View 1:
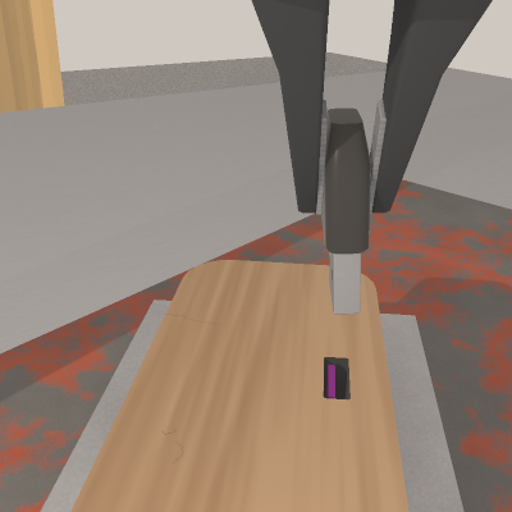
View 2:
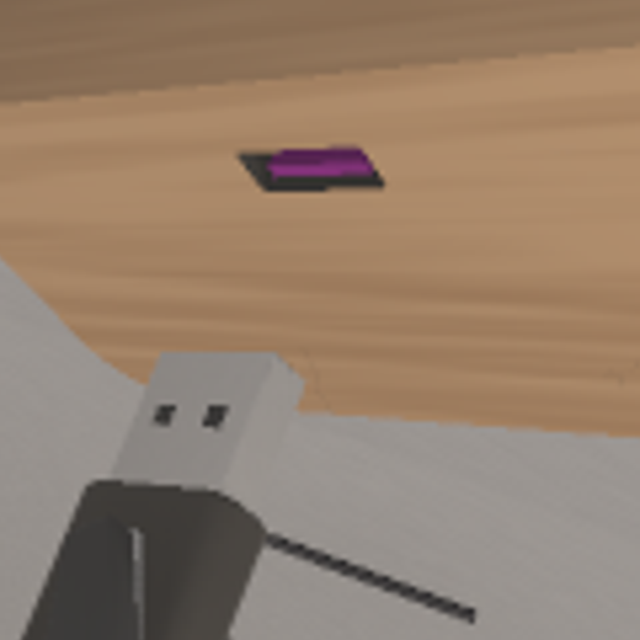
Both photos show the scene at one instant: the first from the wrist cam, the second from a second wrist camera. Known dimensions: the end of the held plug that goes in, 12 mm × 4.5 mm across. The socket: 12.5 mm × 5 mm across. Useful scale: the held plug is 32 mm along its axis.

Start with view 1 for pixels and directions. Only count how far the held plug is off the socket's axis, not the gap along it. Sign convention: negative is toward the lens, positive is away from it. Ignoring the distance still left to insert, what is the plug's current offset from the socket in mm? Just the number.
-1.3
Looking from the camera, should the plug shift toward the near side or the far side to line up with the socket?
Far side
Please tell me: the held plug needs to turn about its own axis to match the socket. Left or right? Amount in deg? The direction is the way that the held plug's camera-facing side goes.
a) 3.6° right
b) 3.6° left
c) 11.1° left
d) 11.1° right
b
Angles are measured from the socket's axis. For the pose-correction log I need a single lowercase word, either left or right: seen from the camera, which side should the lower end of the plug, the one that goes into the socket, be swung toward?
left
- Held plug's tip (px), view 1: (343, 296)
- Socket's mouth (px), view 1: (336, 377)
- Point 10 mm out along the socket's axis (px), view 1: (340, 332)
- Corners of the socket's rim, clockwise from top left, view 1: (324, 356), (348, 358), (350, 399), (323, 398)
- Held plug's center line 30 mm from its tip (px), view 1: (344, 130)
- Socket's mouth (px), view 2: (310, 170)
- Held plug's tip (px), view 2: (233, 365)
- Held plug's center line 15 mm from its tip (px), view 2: (162, 539)
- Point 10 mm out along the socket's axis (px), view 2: (261, 273)
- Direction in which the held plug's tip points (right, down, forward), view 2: [0.37, -0.91, 0.17]
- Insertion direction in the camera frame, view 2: [0.40, -0.89, 0.22]
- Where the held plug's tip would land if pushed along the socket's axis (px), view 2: (323, 169)
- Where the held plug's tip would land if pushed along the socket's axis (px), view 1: (336, 381)
